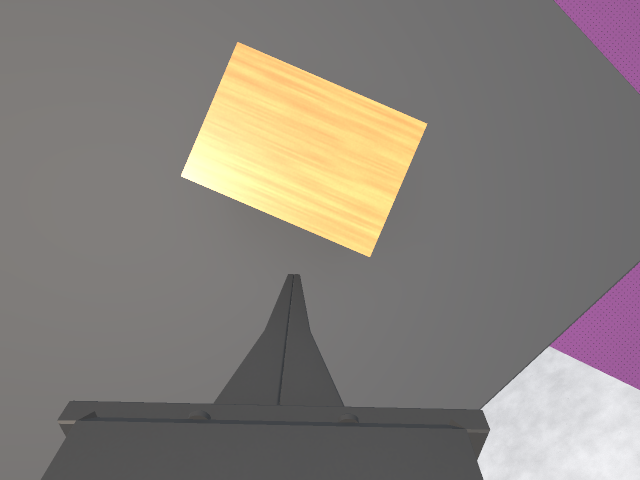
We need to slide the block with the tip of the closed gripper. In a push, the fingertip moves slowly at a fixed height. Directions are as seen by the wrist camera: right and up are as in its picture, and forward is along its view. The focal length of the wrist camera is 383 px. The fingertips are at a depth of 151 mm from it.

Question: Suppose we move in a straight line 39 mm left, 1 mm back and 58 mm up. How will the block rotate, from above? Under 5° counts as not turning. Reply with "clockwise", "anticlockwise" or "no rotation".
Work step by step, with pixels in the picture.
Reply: The push goes from (294, 280) to (195, 132).
In the picture, it goes mostly up.
The center of mass is at (307, 168). Projected to the push's height, it's at (305, 160).
The push's line passes left of the center of mass.
Pushing up, left of the center of mass, turns it clockwise.
Answer: clockwise

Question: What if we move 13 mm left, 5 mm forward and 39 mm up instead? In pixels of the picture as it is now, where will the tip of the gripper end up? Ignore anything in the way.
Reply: (262, 182)

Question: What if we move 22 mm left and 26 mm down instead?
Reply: (238, 345)

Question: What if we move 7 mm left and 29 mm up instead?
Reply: (276, 207)

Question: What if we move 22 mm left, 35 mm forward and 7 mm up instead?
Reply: (253, 258)
